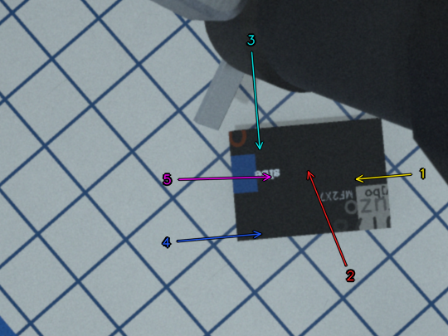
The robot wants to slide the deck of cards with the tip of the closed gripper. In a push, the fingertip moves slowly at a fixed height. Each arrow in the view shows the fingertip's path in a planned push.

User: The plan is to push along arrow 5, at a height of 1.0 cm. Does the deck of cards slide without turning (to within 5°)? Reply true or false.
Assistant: true
